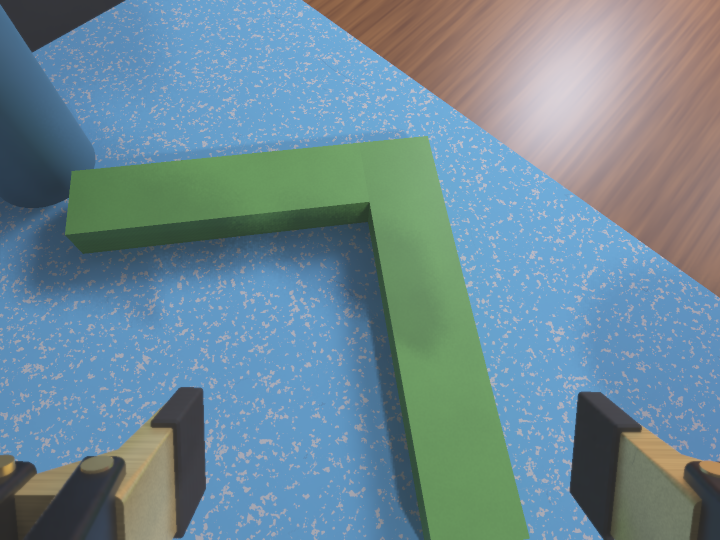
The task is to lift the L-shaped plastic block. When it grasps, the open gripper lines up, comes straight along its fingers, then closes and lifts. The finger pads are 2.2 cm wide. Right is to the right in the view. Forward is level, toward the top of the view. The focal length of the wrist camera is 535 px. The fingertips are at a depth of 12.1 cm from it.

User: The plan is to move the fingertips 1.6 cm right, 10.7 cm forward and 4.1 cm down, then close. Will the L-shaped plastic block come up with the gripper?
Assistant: No.
